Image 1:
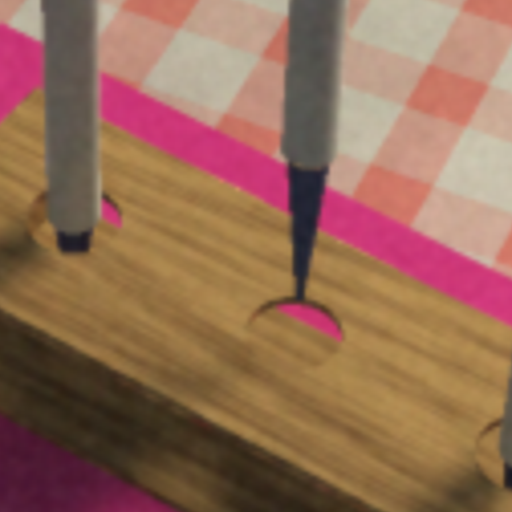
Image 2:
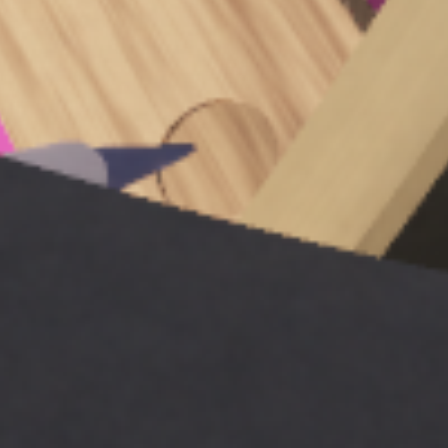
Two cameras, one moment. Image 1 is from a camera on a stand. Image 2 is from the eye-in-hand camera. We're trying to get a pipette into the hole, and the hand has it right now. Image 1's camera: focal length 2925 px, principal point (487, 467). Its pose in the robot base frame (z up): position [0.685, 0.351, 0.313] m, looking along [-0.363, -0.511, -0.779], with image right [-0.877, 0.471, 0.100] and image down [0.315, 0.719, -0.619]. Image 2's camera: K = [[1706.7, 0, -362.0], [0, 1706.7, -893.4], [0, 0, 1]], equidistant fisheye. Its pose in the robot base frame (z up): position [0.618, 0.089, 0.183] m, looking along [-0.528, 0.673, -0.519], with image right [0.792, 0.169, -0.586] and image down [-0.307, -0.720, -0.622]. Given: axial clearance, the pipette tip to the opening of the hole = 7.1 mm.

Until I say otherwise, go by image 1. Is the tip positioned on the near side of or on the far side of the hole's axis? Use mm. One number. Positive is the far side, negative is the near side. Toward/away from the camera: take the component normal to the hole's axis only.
0.0
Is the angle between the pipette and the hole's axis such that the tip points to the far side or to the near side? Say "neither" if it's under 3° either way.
Near side
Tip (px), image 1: (299, 299)
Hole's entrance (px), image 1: (294, 333)
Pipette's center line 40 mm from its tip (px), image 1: (317, 31)
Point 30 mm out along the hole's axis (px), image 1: (305, 182)
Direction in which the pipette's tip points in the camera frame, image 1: [-0.09, 0.83, 0.55]
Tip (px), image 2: (190, 148)
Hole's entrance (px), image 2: (216, 160)
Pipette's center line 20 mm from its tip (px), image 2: (86, 176)
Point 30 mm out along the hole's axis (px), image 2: (106, 112)
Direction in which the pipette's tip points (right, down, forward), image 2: [0.72, 0.35, 0.60]
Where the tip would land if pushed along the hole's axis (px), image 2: (214, 158)
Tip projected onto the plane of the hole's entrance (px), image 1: (296, 333)
